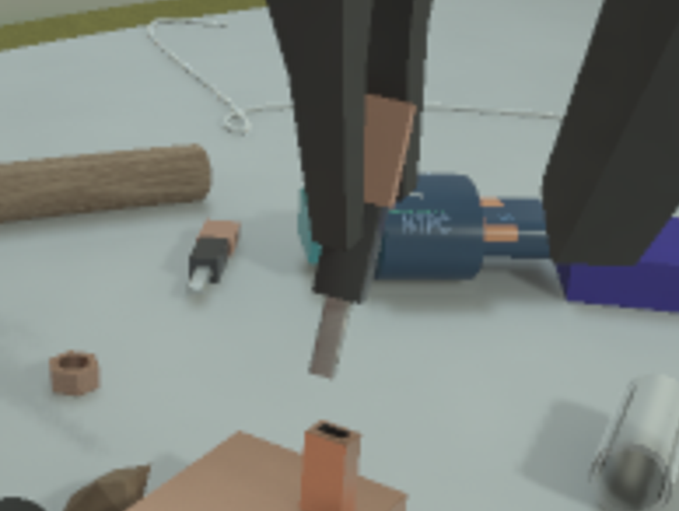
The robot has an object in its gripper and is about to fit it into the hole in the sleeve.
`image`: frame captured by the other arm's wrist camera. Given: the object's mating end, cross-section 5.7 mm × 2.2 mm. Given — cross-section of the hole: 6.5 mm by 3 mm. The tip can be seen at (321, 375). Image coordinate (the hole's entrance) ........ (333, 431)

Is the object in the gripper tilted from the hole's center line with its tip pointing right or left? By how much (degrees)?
8.8° left
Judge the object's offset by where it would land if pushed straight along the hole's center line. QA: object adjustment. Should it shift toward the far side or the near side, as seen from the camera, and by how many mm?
Near side, 6 mm
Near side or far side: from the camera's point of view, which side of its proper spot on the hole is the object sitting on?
Far side
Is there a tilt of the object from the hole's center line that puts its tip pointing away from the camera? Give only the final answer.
no
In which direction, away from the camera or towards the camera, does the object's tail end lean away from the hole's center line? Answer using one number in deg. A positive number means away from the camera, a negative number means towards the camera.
17.2
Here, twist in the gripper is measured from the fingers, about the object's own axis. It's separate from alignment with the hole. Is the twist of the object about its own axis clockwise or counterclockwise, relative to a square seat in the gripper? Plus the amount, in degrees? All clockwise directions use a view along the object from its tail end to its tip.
Unclear from this view: somewhere between 22.0° clockwise and 34.0° counterclockwise. A closer look or another angle would help.
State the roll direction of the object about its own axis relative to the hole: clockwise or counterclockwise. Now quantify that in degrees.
Hard to tell from this view: somewhere between 5.0° clockwise and 52.0° counterclockwise. I'd look again from closer, or from another side.
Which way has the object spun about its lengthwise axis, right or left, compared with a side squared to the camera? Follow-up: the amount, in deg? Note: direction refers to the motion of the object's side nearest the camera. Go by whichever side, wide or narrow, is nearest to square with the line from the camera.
Can't tell exactly from this view: somewhere between 50.0° left and 6.0° right. I'd look again from closer, or from another side.
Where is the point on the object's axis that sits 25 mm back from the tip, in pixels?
(349, 253)
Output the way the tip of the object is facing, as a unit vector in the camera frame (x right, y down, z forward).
[-0.20, 0.94, 0.26]
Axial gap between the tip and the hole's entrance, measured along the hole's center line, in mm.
9 mm
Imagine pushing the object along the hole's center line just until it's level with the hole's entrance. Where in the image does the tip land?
(318, 414)
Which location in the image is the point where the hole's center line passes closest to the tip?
(336, 391)
